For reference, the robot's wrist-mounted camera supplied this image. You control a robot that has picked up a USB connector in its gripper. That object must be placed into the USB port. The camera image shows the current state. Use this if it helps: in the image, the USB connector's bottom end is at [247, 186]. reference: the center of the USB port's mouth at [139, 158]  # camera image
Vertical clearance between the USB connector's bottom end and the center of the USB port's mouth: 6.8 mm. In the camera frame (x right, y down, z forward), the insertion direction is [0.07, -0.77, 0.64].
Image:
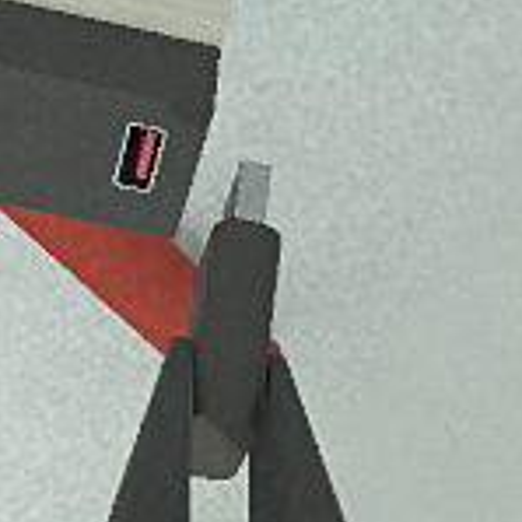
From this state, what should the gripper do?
Tilt the USB connector's rear end 2° right and 8° closer to the camera, pivoting on its tip. Move the USB connector 16.0 mm left and 3.5 mm farther from the camera. Then slide it straight in.
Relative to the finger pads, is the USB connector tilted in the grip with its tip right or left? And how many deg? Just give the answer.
right, 1°
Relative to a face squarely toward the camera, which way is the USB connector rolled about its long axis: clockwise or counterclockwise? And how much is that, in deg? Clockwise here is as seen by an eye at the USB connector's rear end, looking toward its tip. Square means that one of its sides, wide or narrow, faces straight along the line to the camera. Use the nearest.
clockwise, 8°
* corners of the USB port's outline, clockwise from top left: [130, 124], [164, 131], [148, 190], [115, 183]
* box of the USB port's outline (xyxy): [115, 124, 164, 190]
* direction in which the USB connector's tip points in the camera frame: [0.12, -0.84, 0.53]
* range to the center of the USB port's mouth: 23.5 cm
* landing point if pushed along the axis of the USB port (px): [250, 152]
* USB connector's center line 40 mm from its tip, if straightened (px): [230, 410]
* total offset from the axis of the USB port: 16.4 mm
